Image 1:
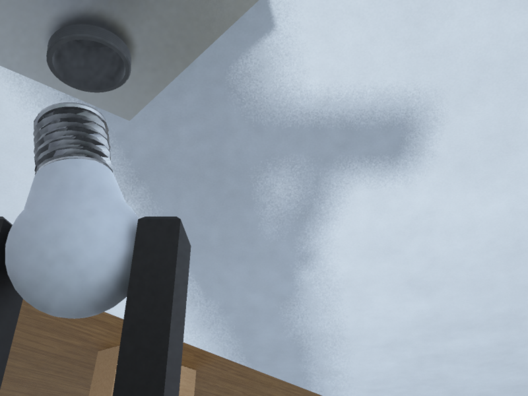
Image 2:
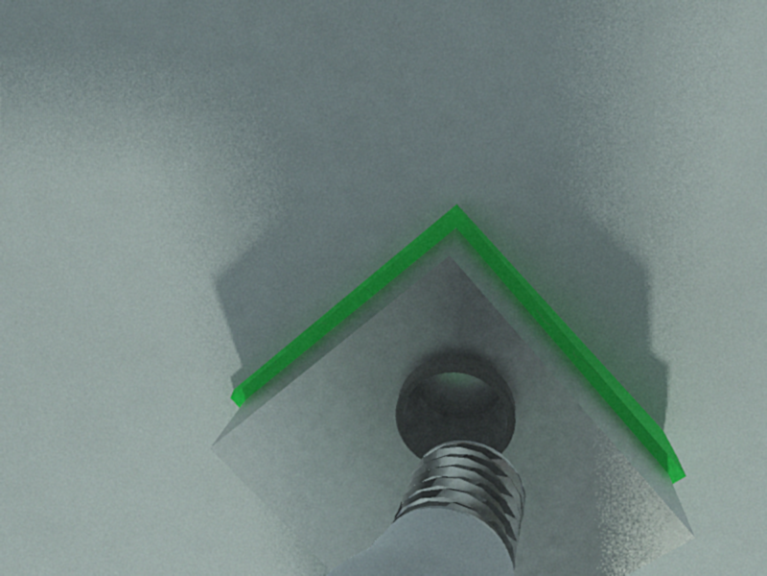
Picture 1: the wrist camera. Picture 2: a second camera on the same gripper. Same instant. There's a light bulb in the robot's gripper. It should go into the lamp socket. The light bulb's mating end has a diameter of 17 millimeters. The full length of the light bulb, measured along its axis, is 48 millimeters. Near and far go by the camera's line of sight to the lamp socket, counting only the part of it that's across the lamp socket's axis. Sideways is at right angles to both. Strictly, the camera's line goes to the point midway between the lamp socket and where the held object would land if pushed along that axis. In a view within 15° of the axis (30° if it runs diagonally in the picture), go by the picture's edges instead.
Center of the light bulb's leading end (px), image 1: (71, 124)
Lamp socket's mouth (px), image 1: (89, 66)
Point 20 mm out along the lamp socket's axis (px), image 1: (85, 126)
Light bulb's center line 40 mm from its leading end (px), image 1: (81, 274)
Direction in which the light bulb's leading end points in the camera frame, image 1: [-0.25, -0.84, 0.47]
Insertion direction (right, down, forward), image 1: [-0.12, -0.87, 0.47]
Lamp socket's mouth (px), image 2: (454, 420)
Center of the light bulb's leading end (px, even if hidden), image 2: (468, 487)
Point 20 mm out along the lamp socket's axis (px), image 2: (446, 486)
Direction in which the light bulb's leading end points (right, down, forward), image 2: [0.28, -0.31, 0.91]
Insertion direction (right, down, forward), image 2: [0.15, -0.31, 0.94]
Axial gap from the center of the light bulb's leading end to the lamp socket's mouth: 19.1 mm
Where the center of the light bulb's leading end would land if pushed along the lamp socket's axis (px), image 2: (472, 423)
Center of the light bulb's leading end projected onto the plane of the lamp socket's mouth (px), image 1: (77, 66)
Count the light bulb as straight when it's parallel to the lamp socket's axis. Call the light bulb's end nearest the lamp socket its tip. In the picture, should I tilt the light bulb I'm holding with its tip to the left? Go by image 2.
Yes
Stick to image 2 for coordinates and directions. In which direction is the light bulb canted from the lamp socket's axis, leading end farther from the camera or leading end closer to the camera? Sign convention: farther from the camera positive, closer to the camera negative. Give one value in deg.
-1
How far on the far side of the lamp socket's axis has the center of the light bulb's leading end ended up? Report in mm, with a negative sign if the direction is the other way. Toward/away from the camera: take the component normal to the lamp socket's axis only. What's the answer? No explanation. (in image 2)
0.2
